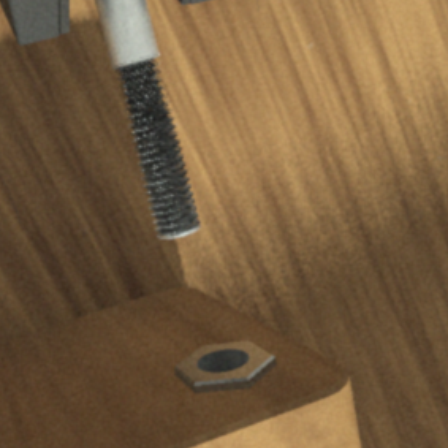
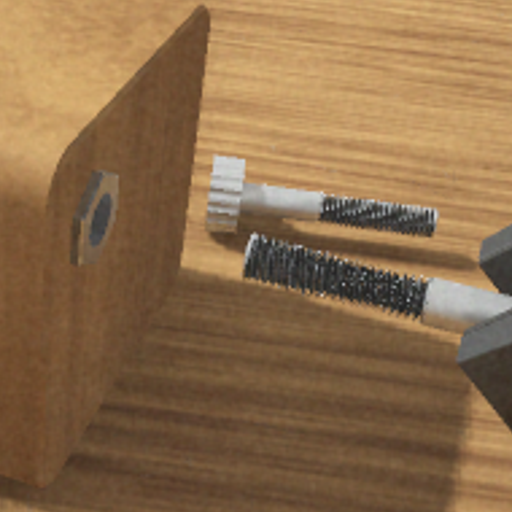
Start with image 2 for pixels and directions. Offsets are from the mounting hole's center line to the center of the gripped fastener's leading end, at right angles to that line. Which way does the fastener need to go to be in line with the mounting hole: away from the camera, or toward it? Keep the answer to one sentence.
It needs to go toward the camera.

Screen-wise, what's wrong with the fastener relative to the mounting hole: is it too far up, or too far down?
It's too far up on the screen.

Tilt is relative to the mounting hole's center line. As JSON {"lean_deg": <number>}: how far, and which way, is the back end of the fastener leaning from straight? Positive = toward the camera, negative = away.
{"lean_deg": -1.5}

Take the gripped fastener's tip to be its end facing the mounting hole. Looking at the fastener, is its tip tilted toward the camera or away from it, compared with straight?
toward
